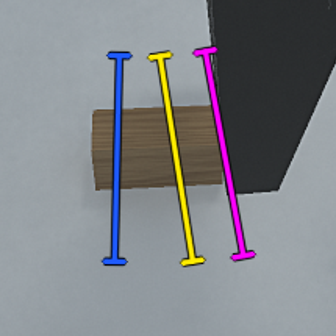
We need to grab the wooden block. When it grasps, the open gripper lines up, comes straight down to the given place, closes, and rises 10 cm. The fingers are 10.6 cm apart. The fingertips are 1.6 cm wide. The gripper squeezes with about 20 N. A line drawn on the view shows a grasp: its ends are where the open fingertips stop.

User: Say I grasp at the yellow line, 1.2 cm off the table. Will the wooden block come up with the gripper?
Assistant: Yes.
